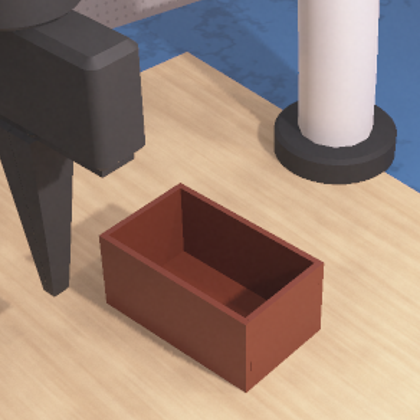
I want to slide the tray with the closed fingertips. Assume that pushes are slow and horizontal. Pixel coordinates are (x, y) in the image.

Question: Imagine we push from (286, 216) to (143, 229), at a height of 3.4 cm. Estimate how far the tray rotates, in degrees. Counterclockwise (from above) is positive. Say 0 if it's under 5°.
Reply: 26

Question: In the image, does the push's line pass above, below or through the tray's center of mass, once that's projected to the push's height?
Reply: Above it

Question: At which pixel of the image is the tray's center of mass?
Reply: (211, 289)

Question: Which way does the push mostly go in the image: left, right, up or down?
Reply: left
